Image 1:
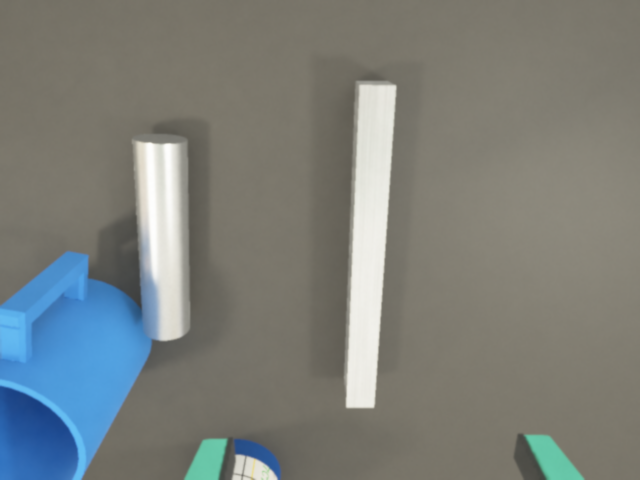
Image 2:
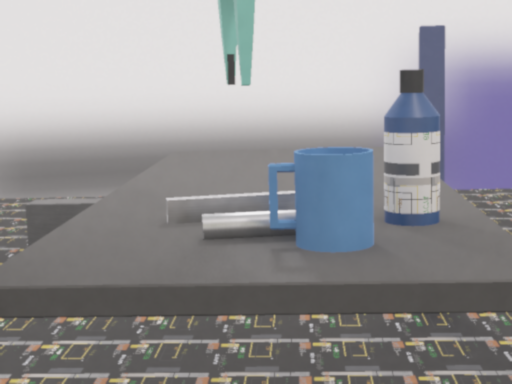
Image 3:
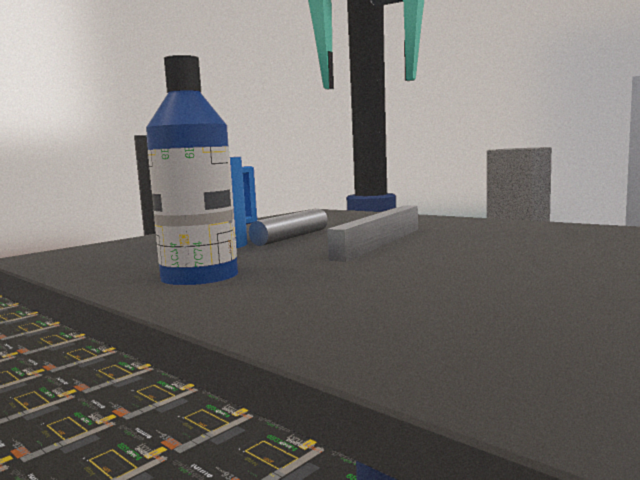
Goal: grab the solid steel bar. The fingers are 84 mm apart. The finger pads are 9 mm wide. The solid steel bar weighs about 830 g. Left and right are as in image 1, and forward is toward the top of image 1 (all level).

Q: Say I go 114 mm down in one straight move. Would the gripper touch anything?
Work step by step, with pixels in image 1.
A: Path of the gripper's tip: [374, 446] to [351, 277]
Height above the table: 168 mm to 54 mm
Nothing is in the way.
Answer: No.
